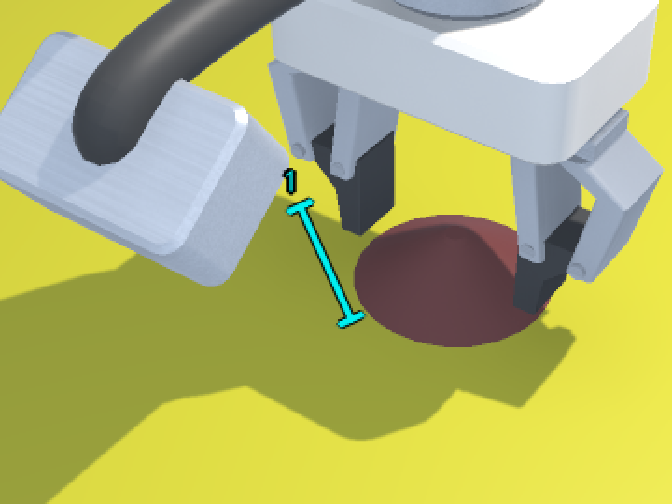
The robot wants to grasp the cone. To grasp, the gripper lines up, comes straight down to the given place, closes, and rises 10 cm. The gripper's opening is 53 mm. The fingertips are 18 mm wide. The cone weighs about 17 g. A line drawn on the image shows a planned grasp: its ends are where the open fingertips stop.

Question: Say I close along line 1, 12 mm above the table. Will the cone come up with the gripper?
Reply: No
